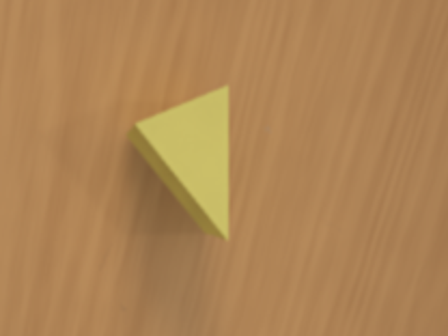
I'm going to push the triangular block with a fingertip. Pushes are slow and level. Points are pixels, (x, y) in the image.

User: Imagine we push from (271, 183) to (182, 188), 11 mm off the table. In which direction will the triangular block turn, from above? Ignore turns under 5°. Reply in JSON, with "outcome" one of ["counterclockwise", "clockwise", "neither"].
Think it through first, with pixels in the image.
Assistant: In the image, it goes mostly left.
The center of mass is at (187, 155). Projected to the push's height, it's at (183, 156).
The push's line passes below the center of mass.
Pushing left, below the center of mass, turns it clockwise.
Answer: {"outcome": "clockwise"}
